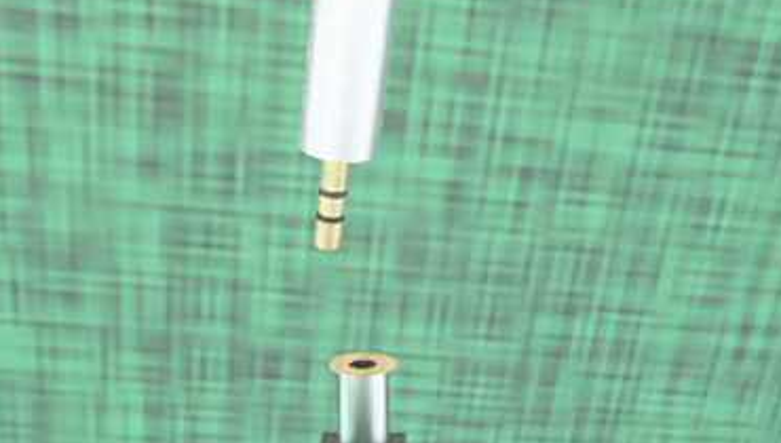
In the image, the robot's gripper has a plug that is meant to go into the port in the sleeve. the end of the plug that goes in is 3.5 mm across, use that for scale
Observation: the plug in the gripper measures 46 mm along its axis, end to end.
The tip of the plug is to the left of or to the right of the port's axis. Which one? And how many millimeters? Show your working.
Tip at [326, 247], port at [362, 364]
Gap along the axis ≈ 15.4 mm
Pushed straight in, it lands at [328, 358]
Its miss has a component of 34.2 px to the left
Scale that way ≈ 7.49 px/mm
Offset = 34.2 / 7.49 = 4.6 mm
Answer: Left, 4.6 mm
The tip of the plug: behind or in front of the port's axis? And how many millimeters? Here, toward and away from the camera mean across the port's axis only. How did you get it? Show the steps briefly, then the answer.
Tip at [326, 247], port at [362, 364]
Gap along the axis ≈ 15.4 mm
Pushed straight in, it lands at [328, 358]
Its miss has a component of 6.6 px away from the viewer
Scale that way ≈ 2.54 px/mm
Offset = 6.6 / 2.54 = 2.6 mm
Answer: Behind, 2.6 mm
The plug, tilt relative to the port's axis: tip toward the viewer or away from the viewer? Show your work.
If it were straight, the plug would be seen about 79° from end-on
It's seen about 63° from end-on
Its tail end leans 79 - 63 = 16° toward the viewer, so its tip points away from the viewer
Answer: Away
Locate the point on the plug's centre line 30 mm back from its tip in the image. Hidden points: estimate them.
[352, 19]
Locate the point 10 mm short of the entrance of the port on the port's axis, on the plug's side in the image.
[362, 291]
